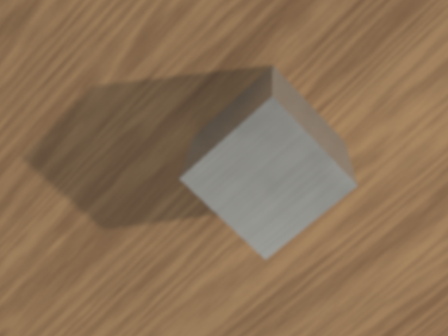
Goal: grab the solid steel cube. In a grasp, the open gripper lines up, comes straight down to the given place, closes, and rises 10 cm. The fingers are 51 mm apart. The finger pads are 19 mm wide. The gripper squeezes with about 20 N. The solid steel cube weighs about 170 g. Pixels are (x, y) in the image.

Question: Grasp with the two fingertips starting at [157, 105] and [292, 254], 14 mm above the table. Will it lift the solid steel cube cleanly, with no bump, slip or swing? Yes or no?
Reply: Yes
